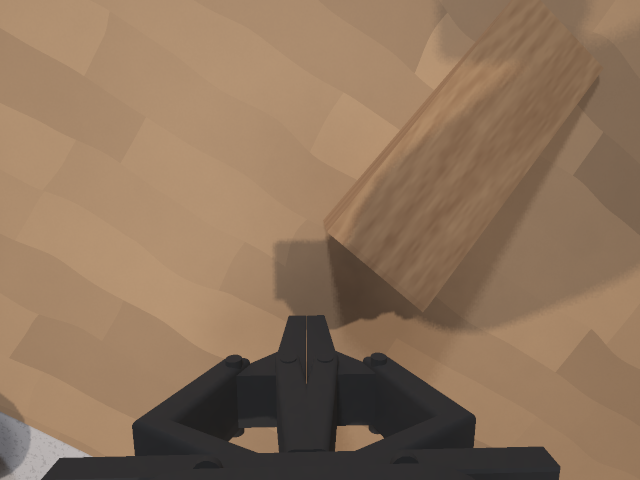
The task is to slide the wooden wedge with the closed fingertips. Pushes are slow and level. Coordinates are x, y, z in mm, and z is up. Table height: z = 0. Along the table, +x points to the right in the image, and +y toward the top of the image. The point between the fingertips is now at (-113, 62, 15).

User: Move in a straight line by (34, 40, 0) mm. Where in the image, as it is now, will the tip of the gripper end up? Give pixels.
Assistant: (396, 232)

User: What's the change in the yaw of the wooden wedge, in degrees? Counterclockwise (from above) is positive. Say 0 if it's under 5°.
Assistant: 0
